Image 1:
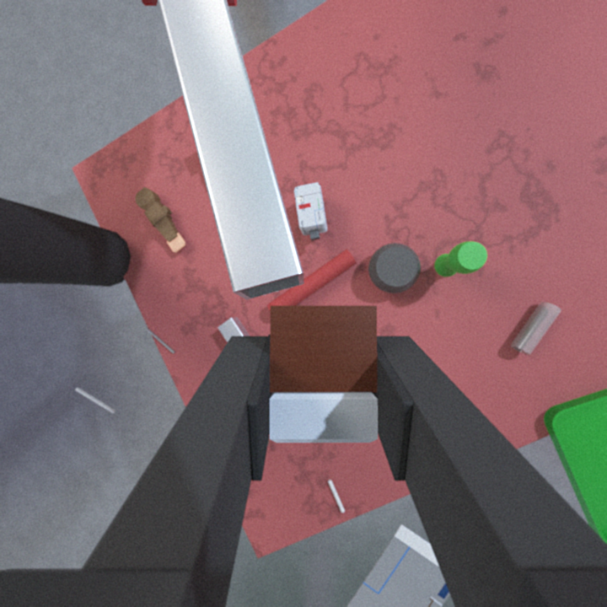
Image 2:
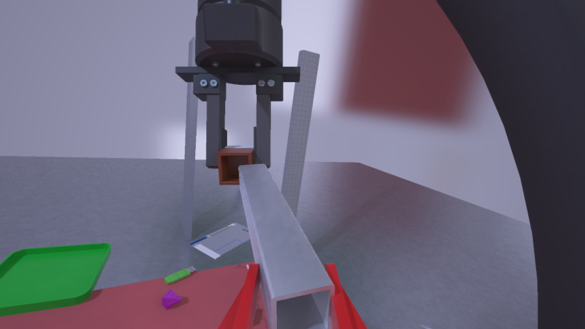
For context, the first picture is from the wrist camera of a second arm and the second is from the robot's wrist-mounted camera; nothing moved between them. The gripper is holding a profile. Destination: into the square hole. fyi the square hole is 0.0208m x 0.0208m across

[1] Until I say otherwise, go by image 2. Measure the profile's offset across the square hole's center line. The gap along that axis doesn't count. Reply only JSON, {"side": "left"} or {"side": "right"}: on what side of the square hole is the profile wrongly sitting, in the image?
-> {"side": "right"}
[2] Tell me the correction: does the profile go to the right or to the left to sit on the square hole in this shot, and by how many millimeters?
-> To the left, 14.3 millimeters
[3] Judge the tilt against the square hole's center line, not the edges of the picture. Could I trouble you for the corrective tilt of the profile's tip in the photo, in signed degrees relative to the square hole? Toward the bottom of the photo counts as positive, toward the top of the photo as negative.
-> +4°
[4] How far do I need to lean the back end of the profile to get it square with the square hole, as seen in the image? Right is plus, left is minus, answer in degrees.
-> -16°
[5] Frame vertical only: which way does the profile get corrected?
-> Toward the top
